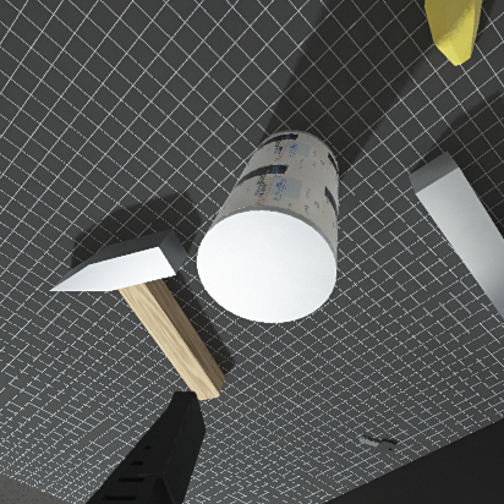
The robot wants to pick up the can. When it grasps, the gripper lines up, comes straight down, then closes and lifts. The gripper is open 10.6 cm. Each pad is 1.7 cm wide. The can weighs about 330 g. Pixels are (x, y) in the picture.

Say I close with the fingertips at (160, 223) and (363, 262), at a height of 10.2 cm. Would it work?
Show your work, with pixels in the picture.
Way in: clear.
The fingers overlap it by 2.0 cm from their tips.
Width at the pads: 6.6 cm
Once gripped, the pads press on it head-on.
Weight: about 330 g
Center of mass: (284, 210), 0.2 cm horizontally from the middle of where it's gripped
The pads can hold that.
Answer: Yes.
